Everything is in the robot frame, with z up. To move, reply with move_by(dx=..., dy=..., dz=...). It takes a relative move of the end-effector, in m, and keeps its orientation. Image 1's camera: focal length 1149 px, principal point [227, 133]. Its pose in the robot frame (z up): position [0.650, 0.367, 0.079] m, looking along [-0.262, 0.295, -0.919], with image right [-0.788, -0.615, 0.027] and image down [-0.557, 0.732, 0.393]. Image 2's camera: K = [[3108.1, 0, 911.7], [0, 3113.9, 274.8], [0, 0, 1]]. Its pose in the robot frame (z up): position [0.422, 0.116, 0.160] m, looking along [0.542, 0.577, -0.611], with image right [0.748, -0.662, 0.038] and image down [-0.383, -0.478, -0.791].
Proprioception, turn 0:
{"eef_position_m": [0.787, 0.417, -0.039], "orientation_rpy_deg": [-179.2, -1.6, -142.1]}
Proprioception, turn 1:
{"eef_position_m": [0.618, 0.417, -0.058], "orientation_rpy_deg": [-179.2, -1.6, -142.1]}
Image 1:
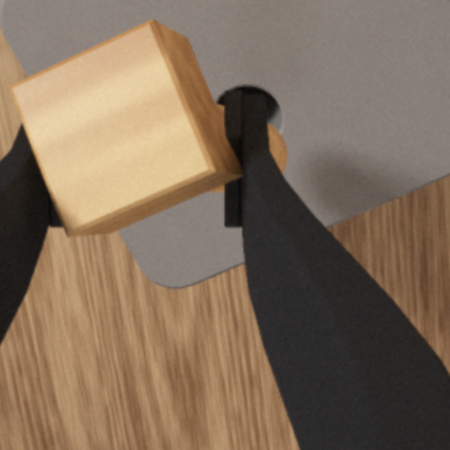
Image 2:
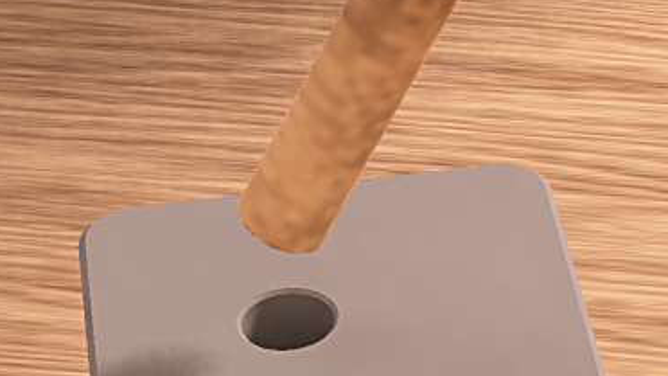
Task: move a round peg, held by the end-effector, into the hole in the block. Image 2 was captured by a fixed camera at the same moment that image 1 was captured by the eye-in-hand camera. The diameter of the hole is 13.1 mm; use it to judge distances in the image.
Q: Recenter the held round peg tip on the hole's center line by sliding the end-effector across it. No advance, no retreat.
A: move_by(dx=0.000, dy=0.000, dz=0.000)
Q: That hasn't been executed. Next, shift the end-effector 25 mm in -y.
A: move_by(dx=0.000, dy=-0.025, dz=0.000)
